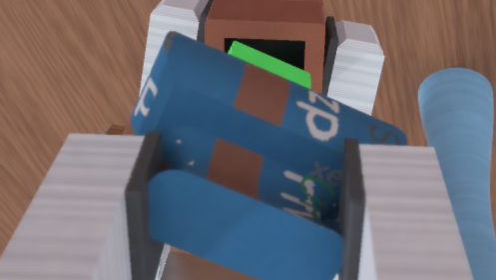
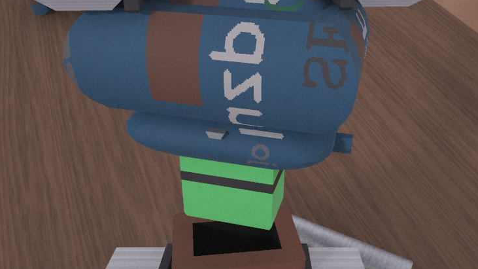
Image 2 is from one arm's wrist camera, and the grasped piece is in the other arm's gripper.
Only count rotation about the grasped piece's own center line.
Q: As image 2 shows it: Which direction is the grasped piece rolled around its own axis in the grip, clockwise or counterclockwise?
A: clockwise

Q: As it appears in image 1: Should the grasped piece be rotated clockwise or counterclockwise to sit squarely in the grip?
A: counterclockwise
